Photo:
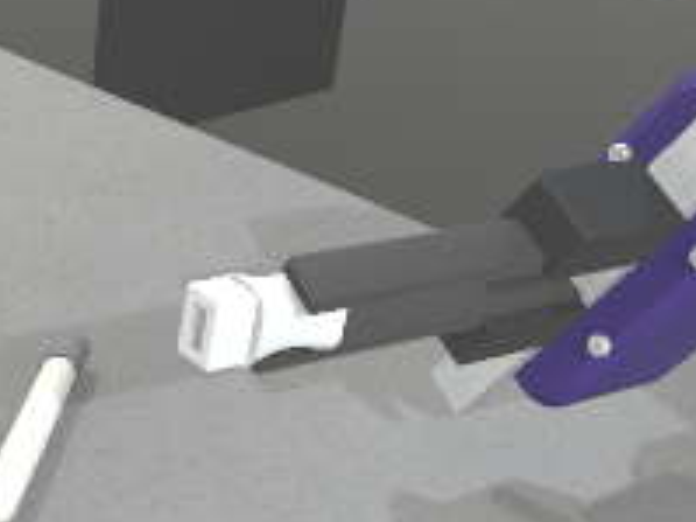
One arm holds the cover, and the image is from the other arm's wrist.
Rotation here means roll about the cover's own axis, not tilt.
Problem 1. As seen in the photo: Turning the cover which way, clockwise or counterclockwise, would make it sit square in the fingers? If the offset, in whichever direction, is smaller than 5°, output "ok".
clockwise

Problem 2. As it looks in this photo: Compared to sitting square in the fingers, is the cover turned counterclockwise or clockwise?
counterclockwise

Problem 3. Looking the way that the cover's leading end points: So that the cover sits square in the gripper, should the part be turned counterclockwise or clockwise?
counterclockwise

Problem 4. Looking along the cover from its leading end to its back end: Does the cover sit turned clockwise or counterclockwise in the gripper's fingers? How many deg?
counterclockwise, 30°
